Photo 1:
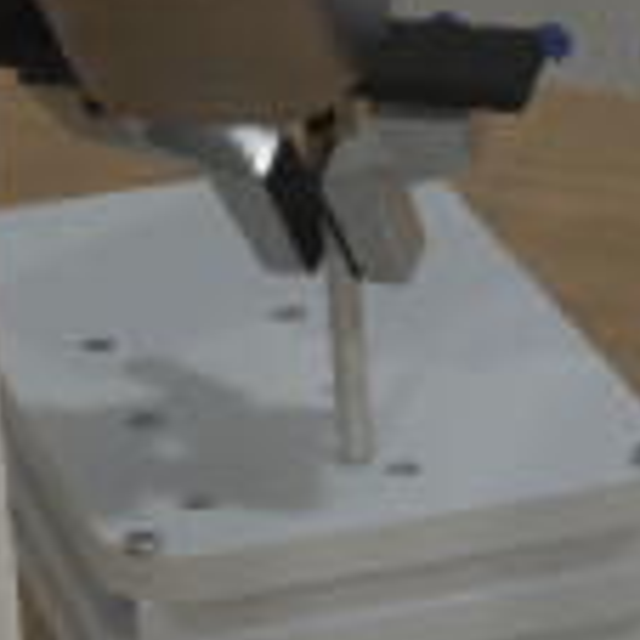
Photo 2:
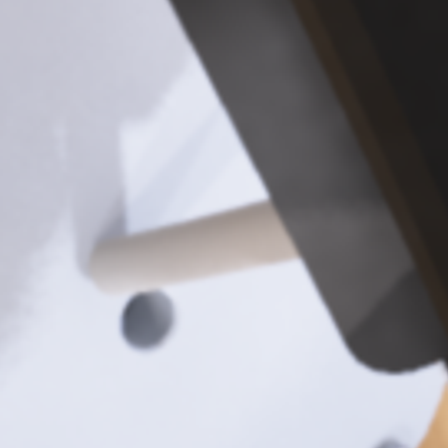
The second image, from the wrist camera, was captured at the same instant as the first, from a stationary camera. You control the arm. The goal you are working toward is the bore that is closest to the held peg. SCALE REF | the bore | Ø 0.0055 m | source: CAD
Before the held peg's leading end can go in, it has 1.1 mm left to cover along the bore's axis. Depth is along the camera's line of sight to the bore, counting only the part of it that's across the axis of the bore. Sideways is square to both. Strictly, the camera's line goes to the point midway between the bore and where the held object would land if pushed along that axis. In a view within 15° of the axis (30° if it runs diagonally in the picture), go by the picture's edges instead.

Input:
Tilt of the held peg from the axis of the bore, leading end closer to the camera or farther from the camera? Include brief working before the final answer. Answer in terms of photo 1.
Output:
If it were straight, the held peg would be seen about 66° from end-on
It's seen about 88° from end-on
Its back end leans 88 - 66 = 22° farther from the camera, so its leading end points closer to the camera
Final answer: Closer
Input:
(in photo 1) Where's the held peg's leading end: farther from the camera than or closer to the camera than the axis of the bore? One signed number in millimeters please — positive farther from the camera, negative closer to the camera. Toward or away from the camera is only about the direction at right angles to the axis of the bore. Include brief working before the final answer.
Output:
Photo 1: leading end at (356, 457), bore at (402, 467)
Photo 2: leading end at (112, 268), bore at (150, 319)
Let g be the gap along the axis, d the offset away from photo 1's camera, and s the offset to the right in photo 1
s ≈ -6.7 mm
In photo 1 it looks 1.8 mm out along the axis: 0.91 g + 0.41 d = 1.8
In photo 2 it looks -2.5 mm across the axis (down is positive): -1.0 d + 0.06 s = -2.5
Solving: g = 1.0 mm, d = 2.1 mm
Final answer: 2.1
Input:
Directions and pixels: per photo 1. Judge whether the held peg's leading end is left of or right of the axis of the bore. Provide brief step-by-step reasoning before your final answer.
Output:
Leading end at (356, 457), bore at (402, 467)
Gap along the axis ≈ 1.1 mm
Pushed straight in, it lands at (356, 463)
Its miss has a component of 45.7 px left
Scale that way ≈ 6.83 px/mm
Offset = 45.7 / 6.83 = 6.7 mm
Final answer: Left
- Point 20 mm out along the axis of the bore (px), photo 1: (395, 341)
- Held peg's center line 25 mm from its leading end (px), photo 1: (343, 287)
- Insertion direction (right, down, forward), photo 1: [0.03, 0.91, 0.40]
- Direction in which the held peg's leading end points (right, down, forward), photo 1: [0.08, 1.00, 0.03]
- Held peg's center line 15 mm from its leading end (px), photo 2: (243, 238)
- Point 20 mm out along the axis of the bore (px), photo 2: (300, 383)
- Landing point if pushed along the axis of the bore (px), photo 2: (105, 265)
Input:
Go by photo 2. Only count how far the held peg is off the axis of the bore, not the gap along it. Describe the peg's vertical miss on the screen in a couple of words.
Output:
Too far up
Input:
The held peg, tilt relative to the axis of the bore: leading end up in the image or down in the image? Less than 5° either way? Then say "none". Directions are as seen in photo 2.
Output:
Down
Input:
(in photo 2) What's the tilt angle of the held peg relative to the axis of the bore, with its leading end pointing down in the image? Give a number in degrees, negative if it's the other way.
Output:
22
